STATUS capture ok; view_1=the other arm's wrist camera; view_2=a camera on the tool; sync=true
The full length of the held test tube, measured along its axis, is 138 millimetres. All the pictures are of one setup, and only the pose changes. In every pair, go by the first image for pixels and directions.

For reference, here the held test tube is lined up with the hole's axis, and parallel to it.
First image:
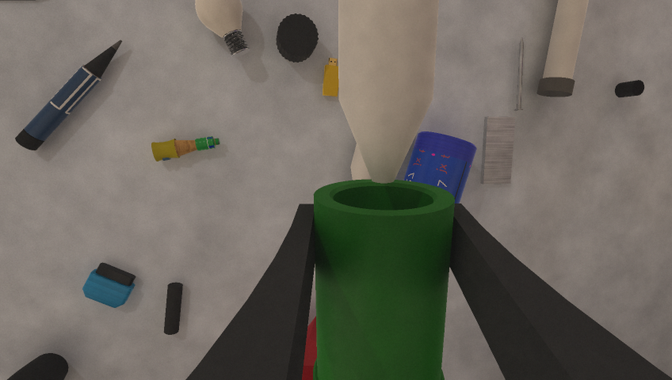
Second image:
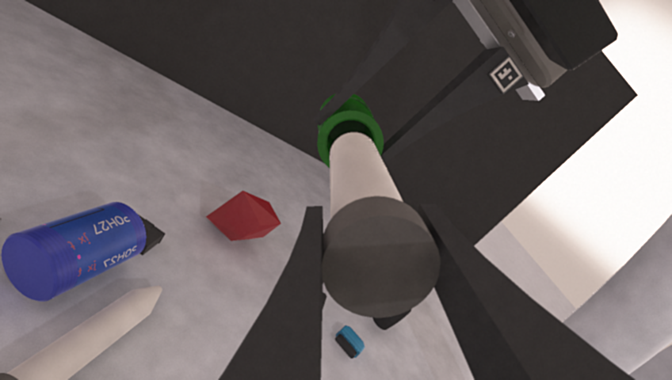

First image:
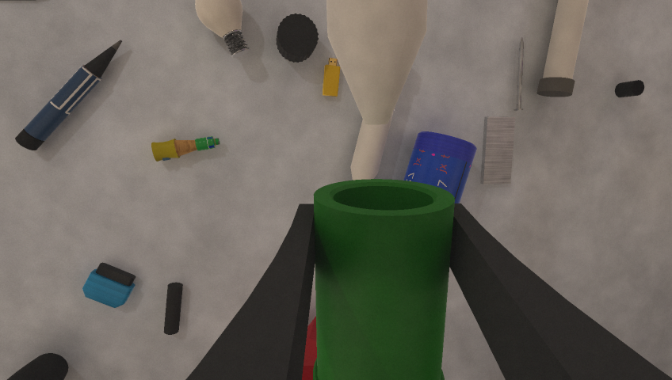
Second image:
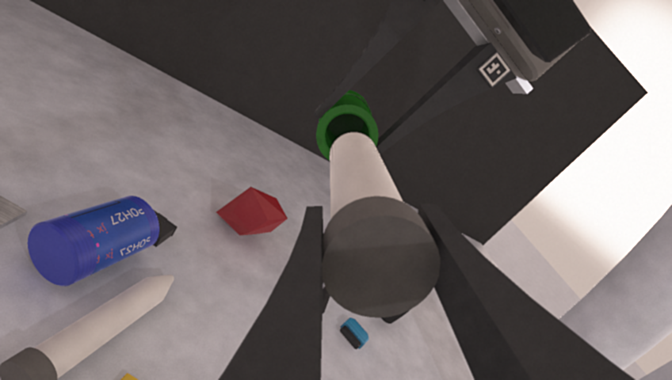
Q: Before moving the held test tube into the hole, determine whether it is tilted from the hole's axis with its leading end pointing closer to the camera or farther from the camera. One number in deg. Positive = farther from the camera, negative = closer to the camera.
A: 1

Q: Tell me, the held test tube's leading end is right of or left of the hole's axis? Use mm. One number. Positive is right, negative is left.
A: -2.3
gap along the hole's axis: 21.2 mm

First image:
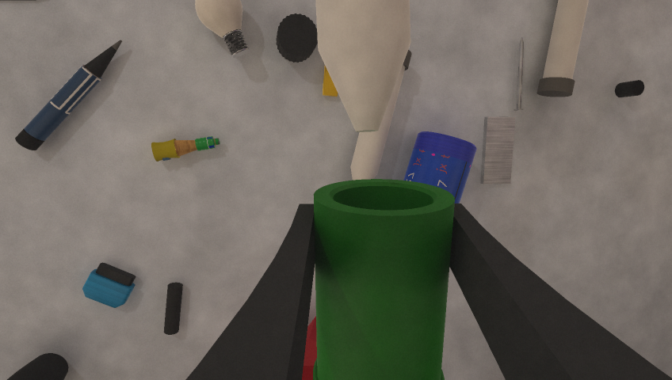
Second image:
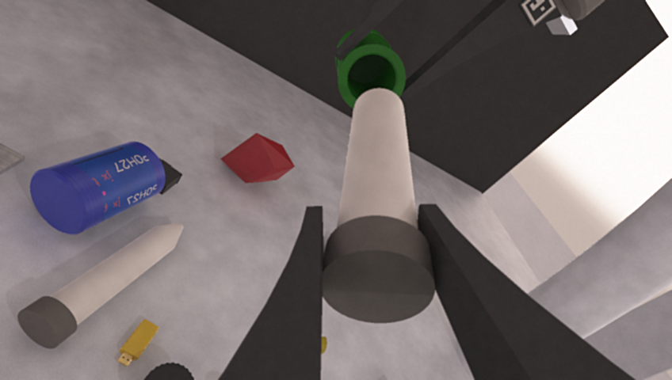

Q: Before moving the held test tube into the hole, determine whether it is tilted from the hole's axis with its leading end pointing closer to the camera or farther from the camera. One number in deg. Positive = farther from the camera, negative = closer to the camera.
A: -9

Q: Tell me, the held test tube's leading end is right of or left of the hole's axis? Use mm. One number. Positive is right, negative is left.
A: -5.0
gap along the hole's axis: 18.9 mm

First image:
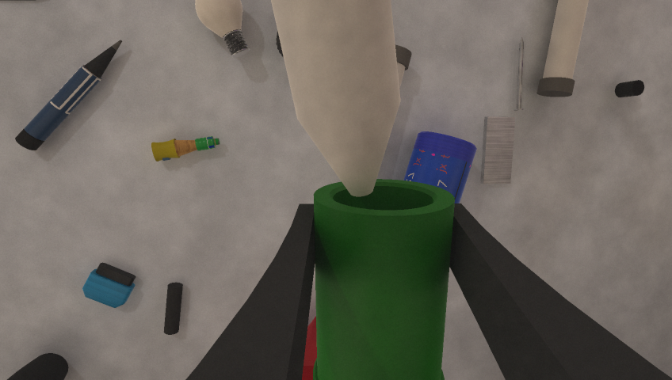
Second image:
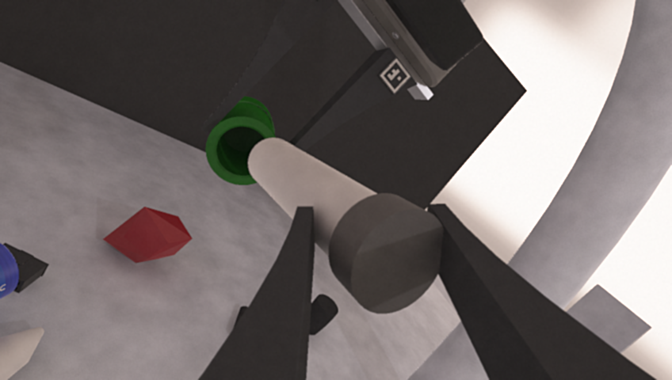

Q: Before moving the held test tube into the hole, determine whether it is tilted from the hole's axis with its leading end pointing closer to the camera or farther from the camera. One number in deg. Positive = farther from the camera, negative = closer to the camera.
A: 12

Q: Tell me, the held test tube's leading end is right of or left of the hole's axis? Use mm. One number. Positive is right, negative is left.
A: -6.1
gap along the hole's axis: 2.8 mm

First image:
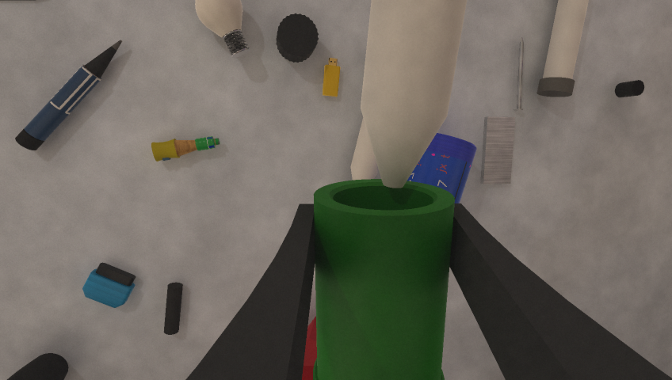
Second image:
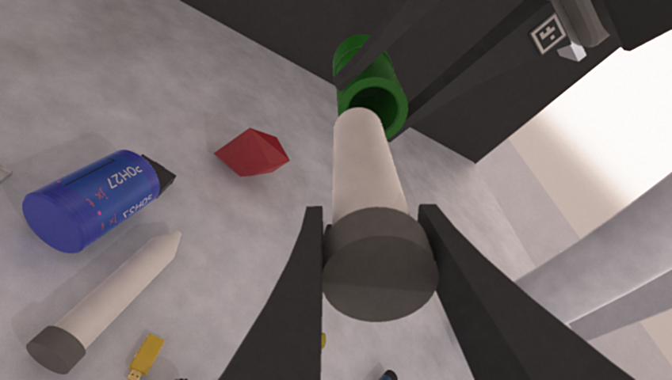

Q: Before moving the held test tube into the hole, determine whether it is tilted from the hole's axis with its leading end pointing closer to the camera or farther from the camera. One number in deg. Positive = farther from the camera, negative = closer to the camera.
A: 2

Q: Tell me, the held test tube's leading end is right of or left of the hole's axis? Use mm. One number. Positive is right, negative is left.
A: 3.2
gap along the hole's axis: 0.5 mm
